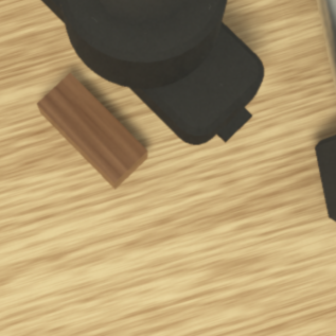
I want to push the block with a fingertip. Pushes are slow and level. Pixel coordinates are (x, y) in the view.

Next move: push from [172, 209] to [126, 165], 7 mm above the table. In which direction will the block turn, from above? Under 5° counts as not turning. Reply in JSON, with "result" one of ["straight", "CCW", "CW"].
{"result": "straight"}
